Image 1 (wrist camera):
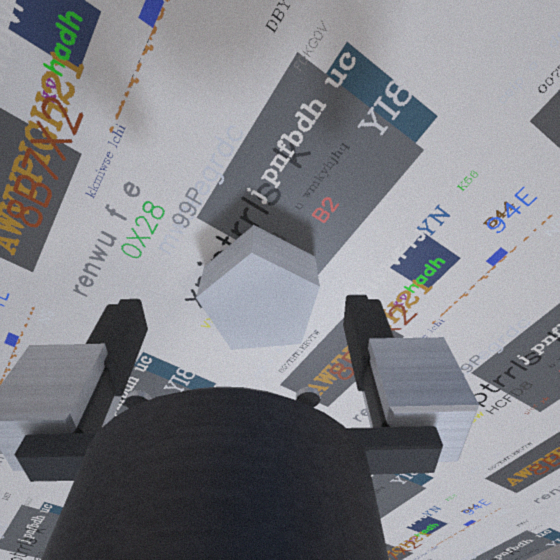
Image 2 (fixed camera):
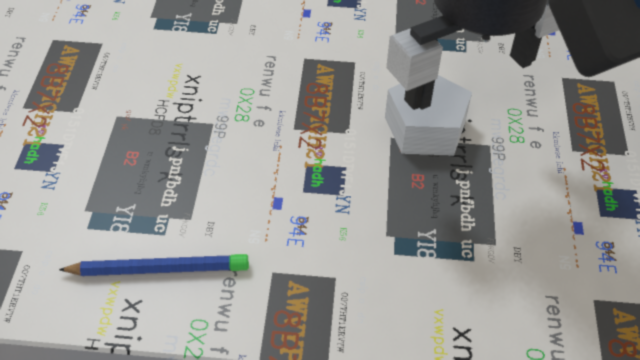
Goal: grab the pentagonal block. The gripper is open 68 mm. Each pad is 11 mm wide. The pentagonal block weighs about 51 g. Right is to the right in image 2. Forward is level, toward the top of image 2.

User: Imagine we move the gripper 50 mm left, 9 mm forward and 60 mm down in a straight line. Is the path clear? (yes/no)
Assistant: no
